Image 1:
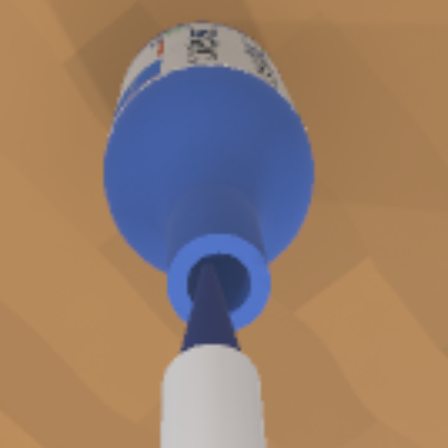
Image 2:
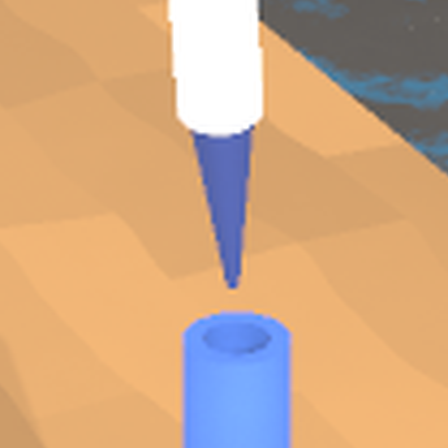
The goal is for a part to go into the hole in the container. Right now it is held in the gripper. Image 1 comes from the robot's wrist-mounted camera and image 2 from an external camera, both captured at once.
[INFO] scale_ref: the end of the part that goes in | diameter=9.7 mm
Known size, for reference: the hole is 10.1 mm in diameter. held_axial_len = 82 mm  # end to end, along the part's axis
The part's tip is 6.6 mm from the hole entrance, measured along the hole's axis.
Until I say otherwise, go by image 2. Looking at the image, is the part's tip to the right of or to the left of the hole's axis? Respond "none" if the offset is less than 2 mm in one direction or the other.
none

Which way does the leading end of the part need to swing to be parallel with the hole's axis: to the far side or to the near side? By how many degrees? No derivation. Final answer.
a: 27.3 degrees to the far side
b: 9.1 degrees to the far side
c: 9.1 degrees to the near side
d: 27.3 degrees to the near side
c

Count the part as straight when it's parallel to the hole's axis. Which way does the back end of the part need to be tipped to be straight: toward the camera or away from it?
The back end needs to be tipped away from the camera.

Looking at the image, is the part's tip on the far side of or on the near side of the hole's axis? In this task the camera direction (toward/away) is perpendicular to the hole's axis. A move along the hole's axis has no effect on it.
far side

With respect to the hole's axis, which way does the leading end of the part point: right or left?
right

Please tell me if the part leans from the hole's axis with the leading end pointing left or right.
right
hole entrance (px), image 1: (218, 284)
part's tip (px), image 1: (208, 269)
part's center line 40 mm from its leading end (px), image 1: (212, 419)
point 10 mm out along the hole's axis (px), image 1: (220, 305)
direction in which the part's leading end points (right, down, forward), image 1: [-0.02, -0.58, 0.81]
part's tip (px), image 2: (232, 284)
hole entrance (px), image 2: (236, 338)
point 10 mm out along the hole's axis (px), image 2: (236, 279)
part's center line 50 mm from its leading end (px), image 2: (213, 9)
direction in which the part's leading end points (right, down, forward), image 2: [-0.02, 0.78, 0.62]
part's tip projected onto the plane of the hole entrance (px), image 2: (233, 322)
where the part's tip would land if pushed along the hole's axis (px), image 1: (207, 256)

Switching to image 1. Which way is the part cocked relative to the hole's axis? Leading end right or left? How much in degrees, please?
right, 1.3 degrees

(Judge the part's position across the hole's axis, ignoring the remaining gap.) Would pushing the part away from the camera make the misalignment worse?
No

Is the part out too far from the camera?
No
